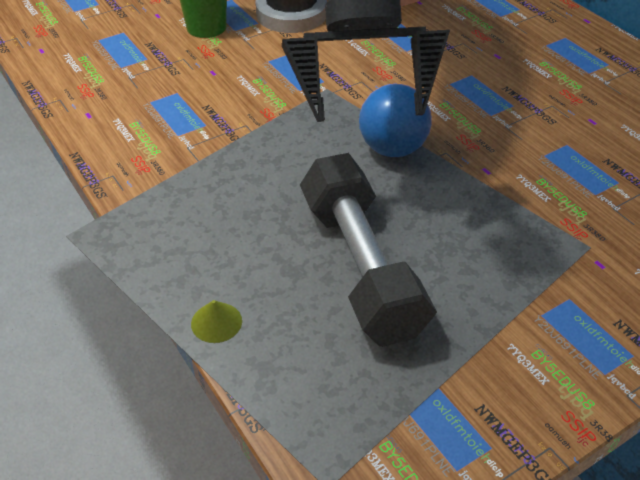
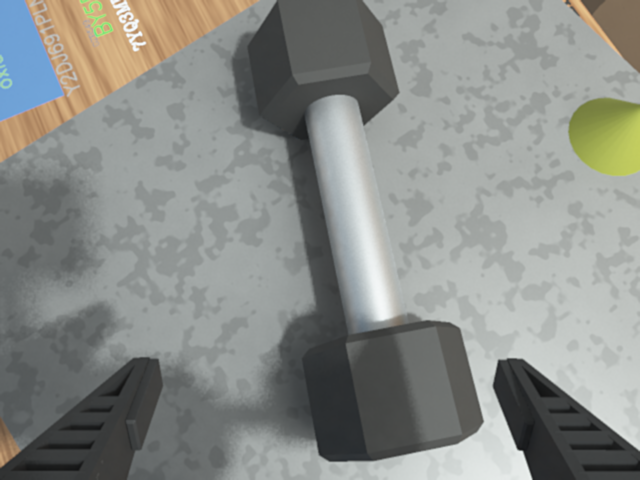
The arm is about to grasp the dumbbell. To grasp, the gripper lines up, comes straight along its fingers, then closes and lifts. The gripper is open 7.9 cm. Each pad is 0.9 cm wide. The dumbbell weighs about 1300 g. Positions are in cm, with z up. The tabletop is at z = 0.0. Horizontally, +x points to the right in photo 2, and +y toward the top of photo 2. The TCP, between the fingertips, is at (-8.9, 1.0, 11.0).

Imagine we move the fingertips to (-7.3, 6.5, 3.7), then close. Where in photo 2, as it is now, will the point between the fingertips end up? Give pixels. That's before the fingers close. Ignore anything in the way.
(364, 236)

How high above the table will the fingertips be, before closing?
3.7 cm

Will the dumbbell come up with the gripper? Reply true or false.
false
